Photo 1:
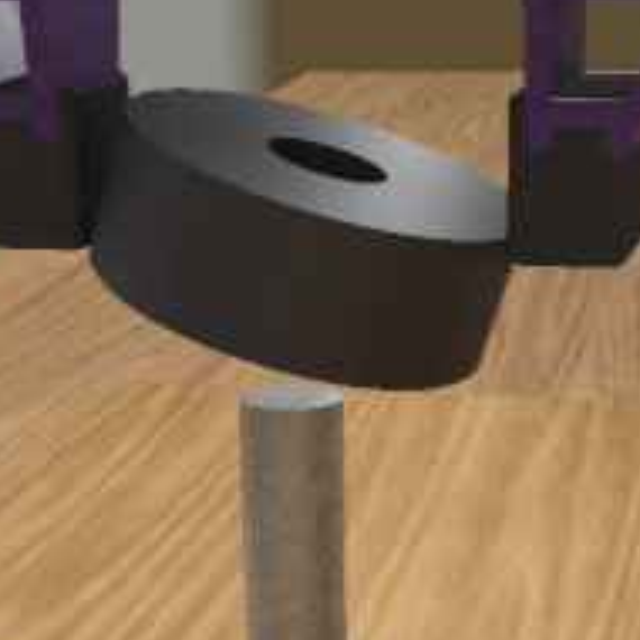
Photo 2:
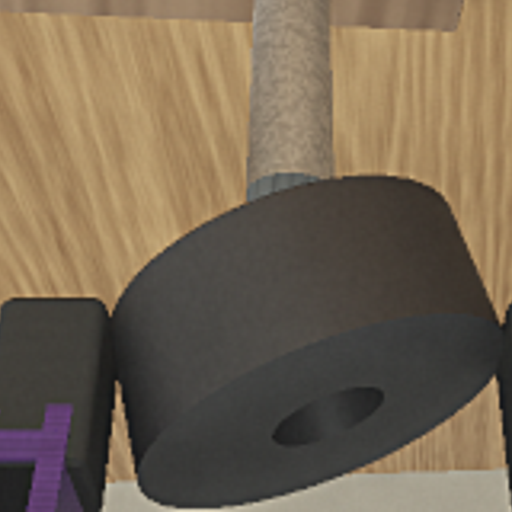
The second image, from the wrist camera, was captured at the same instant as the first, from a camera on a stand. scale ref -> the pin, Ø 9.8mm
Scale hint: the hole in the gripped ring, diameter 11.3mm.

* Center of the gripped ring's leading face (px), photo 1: (285,305)
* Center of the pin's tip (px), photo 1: (291,396)
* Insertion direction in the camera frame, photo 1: [0.03, 0.95, 0.32]
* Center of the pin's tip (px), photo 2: (290,195)
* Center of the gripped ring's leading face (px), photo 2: (286,277)
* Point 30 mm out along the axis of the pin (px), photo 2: (286,511)
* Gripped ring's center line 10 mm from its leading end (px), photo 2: (316,374)
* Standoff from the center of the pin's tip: 8.7 mm
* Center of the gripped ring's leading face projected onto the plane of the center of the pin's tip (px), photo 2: (287,198)
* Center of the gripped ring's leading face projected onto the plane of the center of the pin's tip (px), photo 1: (287,397)
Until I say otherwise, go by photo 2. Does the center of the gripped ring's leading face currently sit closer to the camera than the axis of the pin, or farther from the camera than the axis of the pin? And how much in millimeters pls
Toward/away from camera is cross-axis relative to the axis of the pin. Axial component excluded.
0.5 mm farther
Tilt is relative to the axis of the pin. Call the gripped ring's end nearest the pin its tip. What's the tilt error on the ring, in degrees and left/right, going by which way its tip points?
18° left
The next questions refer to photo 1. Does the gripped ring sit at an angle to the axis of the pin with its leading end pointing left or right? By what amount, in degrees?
17 degrees left
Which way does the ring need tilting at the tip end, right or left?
Right
